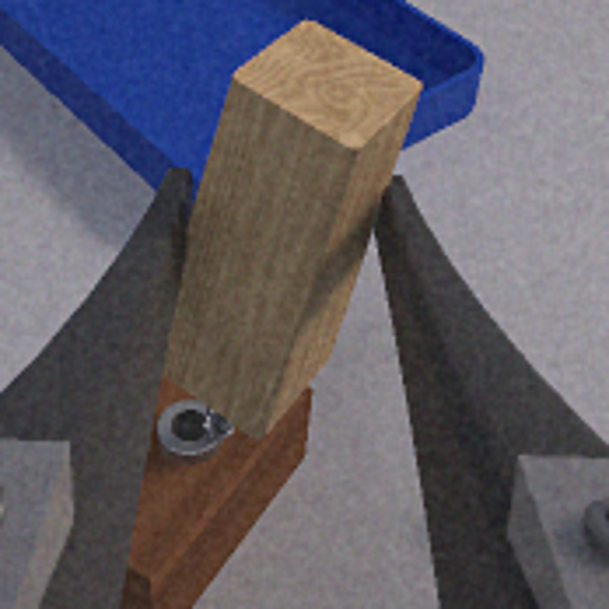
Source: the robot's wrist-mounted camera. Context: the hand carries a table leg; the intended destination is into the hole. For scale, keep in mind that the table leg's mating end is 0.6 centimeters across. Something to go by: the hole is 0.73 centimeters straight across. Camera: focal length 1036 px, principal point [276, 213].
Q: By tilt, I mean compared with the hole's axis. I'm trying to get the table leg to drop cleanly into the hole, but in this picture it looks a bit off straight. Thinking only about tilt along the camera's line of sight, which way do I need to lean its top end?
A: Away from the camera
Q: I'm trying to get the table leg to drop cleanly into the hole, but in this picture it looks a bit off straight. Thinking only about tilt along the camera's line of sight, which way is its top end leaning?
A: Toward the camera
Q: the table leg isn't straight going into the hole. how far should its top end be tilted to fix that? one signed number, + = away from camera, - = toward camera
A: +3°
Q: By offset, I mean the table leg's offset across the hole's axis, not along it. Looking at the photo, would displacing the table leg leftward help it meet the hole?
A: Yes
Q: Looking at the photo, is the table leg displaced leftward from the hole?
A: No
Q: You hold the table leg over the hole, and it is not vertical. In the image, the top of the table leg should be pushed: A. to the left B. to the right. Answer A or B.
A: A
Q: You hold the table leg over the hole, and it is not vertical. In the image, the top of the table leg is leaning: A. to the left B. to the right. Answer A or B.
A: B
